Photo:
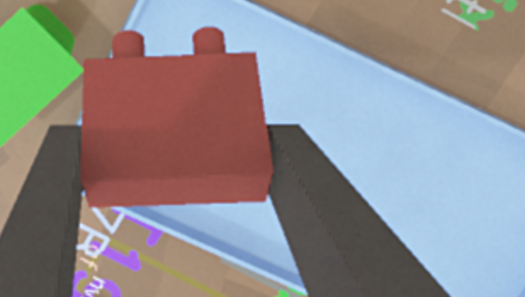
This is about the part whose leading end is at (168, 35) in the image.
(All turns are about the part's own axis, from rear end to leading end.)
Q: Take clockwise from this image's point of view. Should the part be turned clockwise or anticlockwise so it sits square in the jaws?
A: Clockwise
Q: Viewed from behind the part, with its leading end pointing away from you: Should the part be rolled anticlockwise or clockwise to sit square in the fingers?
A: Clockwise
